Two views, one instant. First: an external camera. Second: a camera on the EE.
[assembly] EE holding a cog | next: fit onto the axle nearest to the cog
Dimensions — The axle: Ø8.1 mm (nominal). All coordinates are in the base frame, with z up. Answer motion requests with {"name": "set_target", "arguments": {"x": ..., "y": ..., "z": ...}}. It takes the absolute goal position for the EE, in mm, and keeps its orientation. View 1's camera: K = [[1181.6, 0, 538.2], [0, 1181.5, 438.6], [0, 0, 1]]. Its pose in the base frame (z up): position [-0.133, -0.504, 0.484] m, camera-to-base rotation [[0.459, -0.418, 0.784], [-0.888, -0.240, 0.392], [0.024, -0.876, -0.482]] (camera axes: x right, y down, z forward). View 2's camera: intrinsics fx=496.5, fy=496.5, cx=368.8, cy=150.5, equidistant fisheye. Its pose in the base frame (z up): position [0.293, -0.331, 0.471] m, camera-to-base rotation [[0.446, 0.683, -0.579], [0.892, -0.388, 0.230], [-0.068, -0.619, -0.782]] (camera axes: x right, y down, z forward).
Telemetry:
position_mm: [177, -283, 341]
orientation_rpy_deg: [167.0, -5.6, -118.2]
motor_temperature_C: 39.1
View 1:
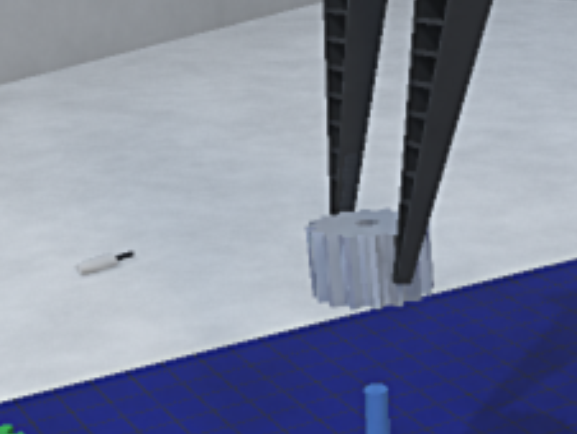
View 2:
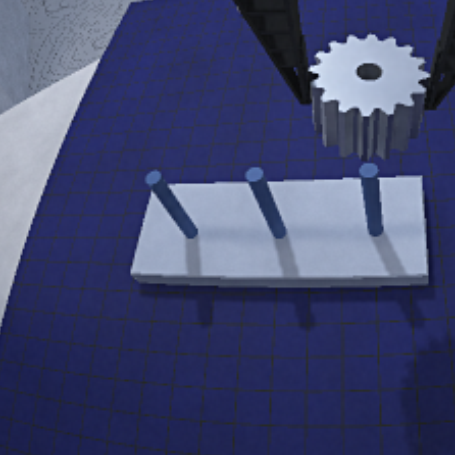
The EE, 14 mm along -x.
{"name": "set_target", "arguments": {"x": 163, "y": -283, "z": 341}}
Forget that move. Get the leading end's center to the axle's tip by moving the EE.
{"name": "set_target", "arguments": {"x": 174, "y": -284, "z": 305}}
